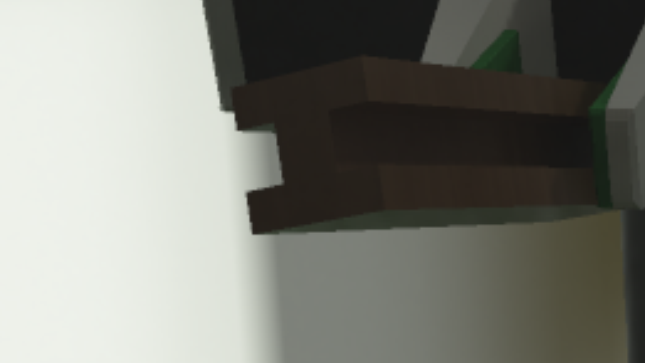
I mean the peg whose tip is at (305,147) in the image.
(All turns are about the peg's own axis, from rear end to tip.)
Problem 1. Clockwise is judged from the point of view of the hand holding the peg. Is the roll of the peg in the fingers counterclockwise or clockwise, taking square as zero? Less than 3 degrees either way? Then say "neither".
Clockwise
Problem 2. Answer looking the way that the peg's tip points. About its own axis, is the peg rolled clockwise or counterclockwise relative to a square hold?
Clockwise
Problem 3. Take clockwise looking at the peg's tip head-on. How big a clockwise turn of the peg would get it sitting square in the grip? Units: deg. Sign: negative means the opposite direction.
12.7
